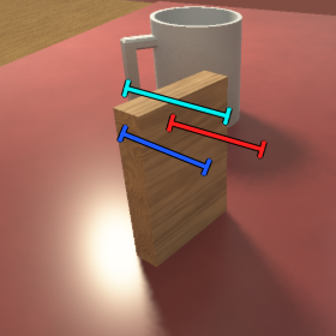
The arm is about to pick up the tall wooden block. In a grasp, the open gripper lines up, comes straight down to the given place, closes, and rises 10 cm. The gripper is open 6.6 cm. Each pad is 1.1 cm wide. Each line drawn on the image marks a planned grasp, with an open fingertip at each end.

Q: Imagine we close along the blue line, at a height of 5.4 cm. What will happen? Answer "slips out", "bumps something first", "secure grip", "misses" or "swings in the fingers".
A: secure grip
